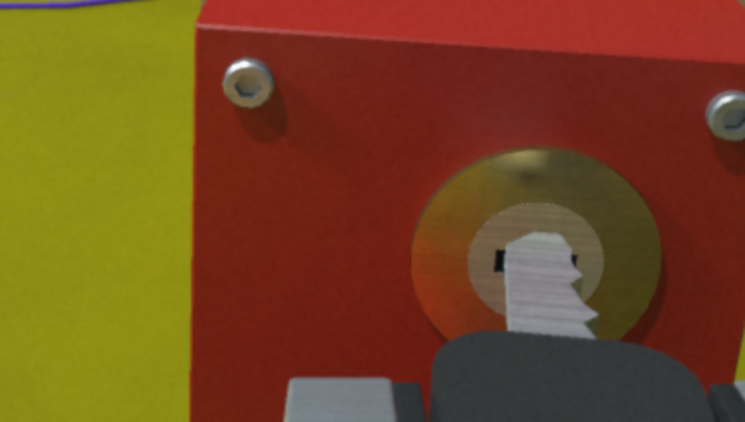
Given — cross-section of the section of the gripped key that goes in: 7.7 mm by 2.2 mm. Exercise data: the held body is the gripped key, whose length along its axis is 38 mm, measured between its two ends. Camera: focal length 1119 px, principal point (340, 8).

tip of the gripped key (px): (546, 243)
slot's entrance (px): (535, 263)
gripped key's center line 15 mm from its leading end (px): (556, 329)
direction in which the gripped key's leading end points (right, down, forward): [0.12, -0.26, 0.96]
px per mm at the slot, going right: 9.9
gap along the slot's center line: 7.2 mm
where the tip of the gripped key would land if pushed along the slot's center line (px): (536, 206)

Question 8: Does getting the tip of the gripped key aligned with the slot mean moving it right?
no

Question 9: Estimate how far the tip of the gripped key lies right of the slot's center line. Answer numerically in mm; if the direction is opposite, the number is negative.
+1.5

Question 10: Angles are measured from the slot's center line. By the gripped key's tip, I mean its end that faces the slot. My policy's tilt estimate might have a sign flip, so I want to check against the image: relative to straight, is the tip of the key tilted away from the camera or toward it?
The tip is tilted away from the camera.

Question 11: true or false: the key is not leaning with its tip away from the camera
false

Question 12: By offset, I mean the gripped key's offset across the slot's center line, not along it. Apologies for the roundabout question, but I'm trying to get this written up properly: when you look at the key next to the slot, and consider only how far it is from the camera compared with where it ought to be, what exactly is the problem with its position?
It's too close to the camera

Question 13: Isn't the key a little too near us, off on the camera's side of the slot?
Yes

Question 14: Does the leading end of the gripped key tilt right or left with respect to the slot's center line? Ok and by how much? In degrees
4 degrees right

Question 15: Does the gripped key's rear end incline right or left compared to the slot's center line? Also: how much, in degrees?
4 degrees left
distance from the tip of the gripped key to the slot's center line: 6.5 mm
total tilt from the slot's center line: 5 degrees
